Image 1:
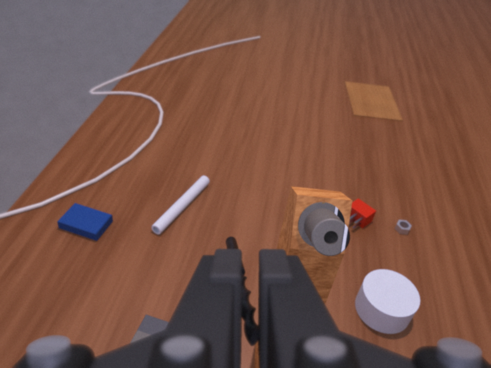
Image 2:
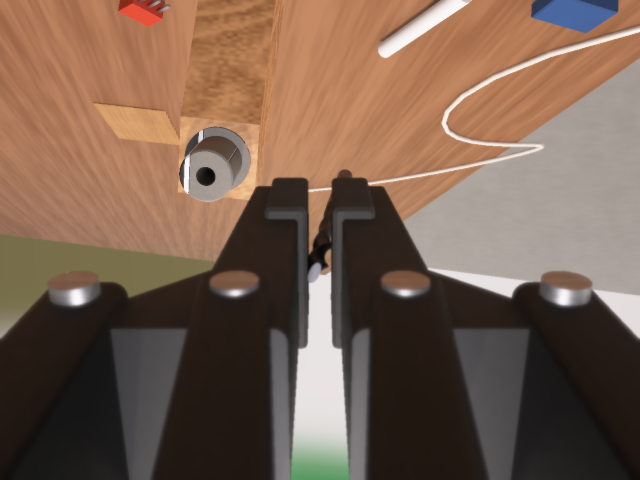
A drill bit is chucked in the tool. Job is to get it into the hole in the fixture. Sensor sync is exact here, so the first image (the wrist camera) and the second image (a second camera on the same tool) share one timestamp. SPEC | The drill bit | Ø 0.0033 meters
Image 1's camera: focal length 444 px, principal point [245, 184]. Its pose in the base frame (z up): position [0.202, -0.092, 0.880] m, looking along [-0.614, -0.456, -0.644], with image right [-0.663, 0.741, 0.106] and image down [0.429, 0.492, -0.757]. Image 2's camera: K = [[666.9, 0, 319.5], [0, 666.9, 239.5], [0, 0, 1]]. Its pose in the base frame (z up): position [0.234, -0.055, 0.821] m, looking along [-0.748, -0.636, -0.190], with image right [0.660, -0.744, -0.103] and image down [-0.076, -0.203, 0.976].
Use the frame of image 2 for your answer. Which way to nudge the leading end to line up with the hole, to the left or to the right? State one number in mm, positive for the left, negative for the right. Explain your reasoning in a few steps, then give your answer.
Leading end at [345, 176], hole at [205, 176]
Gap along the axis ≈ 1.6 mm
Pushed straight in, it lands at [345, 174]
Its miss has a component of 131.2 px to the right
Scale that way ≈ 4.51 px/mm
Offset = 131.2 / 4.51 = 29.1 mm
Final answer: 29.1
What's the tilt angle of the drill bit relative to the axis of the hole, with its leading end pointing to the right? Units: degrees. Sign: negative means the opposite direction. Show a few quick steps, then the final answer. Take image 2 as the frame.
Leading end at [345, 176]
50 mm back along its center line: [320, 255]
If it were straight, that would be at [348, 262]
The difference has a component of 29.3 px to the left
At about 6.64 px/mm, that's 29.3 / 6.64 = 4.4 mm
Its back end leans asin(4.4 / 50) = 5° that way, so its leading end points to the right
Final answer: 5
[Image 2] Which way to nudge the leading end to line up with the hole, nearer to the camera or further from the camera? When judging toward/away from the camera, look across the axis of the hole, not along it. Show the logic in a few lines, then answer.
Image 2: leading end at [345, 176], hole at [205, 176]
Image 1: leading end at [230, 241], hole at [331, 237]
Let g be the gap along the axis, d the offset away from image 2's camera, and s the offset to the right in image 2
s ≈ 29.1 mm
In image 2 it looks -17.7 mm out along the axis: 0.32 g + 0.9 d - 0.29 s = -17.7
In image 1 it looks -16.9 mm out along the axis: 0.34 g - 0.51 d - 0.79 s = -16.9
Solving: g = 1.6 mm, d = -10.9 mm
Final answer: further
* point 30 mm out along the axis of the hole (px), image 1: [356, 271]
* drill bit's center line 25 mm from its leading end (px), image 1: [238, 271]
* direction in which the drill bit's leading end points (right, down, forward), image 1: [-0.11, -0.18, 0.98]
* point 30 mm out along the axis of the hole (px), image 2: [175, 219]
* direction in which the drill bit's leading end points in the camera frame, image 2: [0.11, -0.33, 0.94]
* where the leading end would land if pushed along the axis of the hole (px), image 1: [231, 239]
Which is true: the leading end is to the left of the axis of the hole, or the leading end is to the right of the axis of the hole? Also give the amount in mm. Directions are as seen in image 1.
29.4 mm left
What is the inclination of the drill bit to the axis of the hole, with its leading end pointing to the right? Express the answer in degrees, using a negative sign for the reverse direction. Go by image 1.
-4
